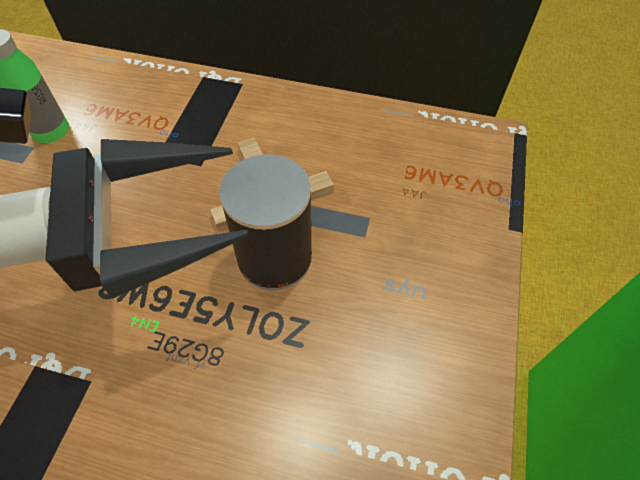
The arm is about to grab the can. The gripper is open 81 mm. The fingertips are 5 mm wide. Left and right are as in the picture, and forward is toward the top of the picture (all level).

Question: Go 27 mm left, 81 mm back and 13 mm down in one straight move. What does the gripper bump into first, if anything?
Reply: Nothing
